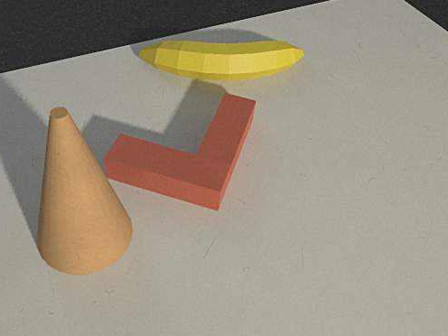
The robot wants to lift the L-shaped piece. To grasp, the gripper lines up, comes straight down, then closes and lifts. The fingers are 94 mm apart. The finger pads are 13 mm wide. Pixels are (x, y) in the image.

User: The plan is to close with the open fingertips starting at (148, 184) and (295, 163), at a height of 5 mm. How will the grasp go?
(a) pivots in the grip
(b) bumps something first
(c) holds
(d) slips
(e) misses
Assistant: b
